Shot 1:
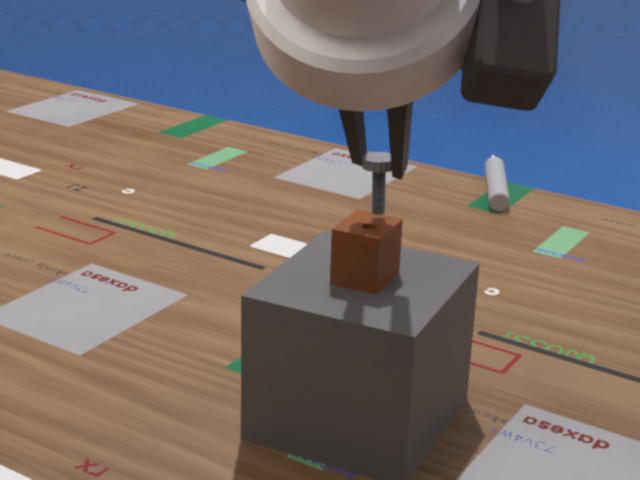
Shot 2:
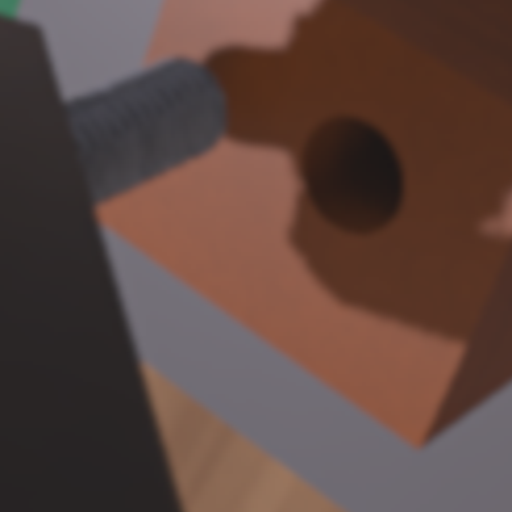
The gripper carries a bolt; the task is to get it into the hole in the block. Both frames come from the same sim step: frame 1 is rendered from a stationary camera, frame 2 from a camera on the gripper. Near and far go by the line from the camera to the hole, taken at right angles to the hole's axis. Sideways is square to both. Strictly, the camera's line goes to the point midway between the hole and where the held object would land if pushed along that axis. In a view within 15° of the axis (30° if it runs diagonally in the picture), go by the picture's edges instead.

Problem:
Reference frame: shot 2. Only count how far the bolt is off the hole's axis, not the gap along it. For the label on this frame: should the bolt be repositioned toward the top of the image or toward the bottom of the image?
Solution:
Bottom

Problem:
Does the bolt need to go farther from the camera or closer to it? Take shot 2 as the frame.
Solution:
Closer to the camera, by 6 mm.

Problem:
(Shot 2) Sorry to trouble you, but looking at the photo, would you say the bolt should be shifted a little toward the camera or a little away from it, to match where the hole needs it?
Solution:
toward
